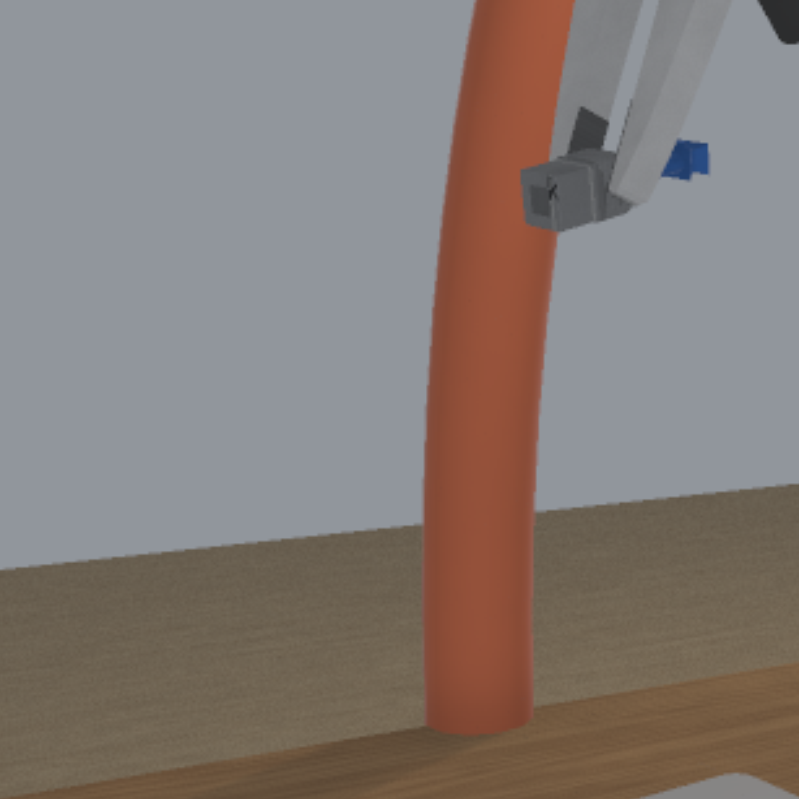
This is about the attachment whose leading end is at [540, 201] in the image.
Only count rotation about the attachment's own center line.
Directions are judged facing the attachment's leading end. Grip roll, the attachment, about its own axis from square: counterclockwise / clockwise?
clockwise

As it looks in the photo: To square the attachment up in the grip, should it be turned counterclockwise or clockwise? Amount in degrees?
counterclockwise, 11°
